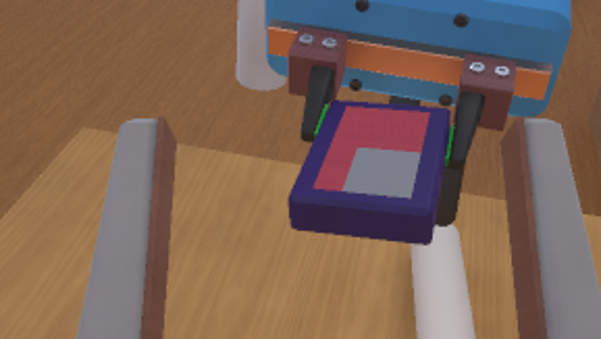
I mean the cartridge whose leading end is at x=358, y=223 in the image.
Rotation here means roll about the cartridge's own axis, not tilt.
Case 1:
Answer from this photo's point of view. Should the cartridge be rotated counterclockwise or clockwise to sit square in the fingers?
Clockwise

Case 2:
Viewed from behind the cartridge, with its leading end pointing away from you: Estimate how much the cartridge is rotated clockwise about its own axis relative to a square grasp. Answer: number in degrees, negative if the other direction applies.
7

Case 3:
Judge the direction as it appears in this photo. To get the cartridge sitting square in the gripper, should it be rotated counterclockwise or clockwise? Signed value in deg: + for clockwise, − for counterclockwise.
7

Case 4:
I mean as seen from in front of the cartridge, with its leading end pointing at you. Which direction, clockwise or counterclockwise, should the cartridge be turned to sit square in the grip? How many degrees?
7° clockwise
